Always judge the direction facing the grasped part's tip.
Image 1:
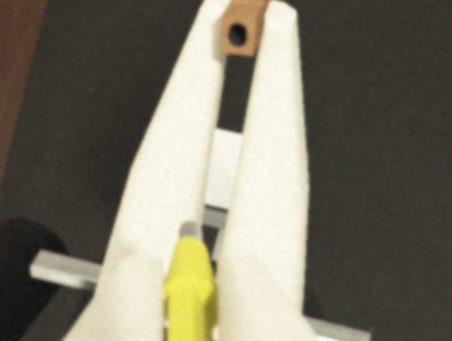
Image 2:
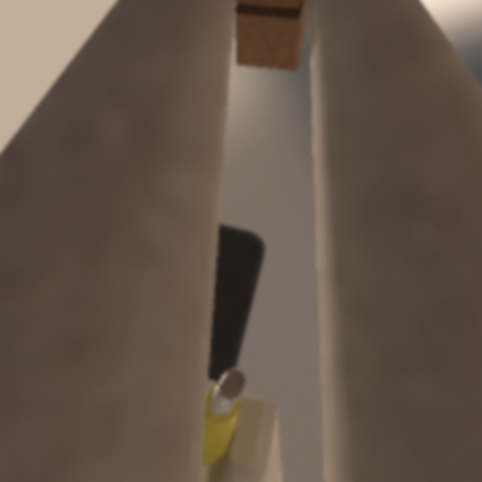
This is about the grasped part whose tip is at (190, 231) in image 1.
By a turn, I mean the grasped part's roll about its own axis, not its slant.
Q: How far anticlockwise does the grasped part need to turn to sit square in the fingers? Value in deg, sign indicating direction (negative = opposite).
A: +22
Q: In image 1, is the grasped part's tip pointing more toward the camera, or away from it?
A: away
